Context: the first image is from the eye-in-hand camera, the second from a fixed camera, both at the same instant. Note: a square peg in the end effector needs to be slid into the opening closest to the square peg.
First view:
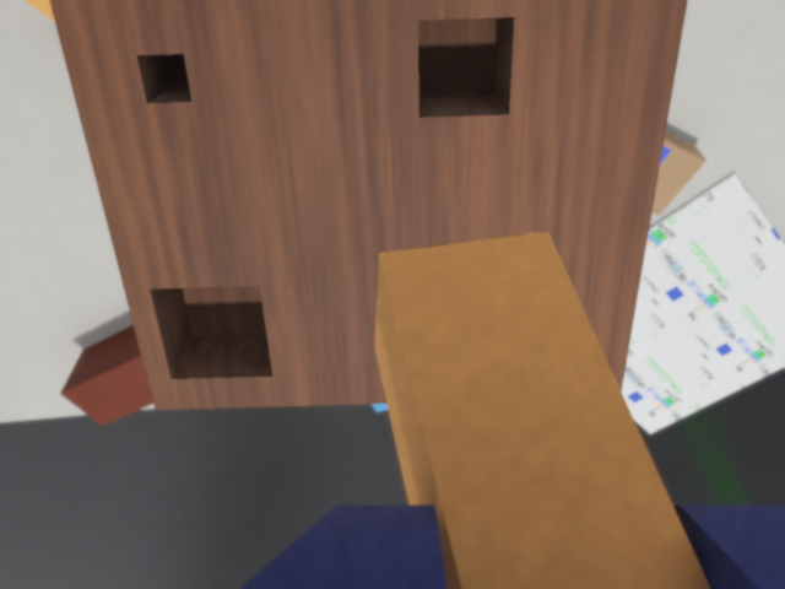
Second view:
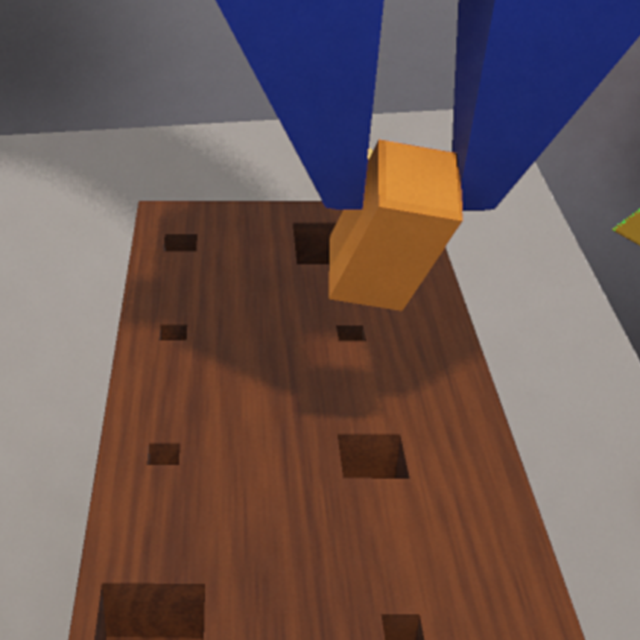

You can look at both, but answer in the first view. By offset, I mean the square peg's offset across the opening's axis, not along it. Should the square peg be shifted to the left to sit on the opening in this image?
No
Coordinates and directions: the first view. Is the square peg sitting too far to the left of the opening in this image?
Yes
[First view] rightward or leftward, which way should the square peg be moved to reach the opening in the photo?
rightward
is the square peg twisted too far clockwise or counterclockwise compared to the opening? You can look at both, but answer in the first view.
clockwise
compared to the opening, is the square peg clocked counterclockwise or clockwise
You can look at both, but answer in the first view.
clockwise
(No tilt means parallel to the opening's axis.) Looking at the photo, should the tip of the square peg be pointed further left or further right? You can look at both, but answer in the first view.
It should be pointed further right.
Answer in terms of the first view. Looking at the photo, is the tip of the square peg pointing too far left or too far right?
It's pointing too far left.
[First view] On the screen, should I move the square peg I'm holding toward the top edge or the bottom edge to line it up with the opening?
top
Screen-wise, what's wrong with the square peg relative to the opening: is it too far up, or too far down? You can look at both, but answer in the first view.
It's too far down on the screen.
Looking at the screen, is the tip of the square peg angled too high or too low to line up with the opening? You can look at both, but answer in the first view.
Too high
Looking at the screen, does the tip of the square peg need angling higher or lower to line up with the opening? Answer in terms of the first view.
Lower
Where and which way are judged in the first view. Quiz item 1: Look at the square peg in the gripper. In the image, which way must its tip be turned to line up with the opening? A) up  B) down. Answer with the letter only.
B
